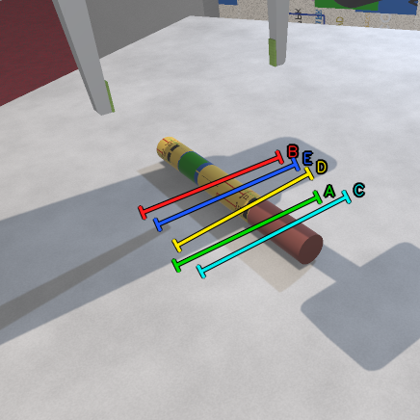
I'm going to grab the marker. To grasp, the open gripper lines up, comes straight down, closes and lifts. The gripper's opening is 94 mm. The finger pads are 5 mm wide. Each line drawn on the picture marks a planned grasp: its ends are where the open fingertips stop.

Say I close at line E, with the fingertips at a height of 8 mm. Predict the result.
It's held firmly, and lifts cleanly.
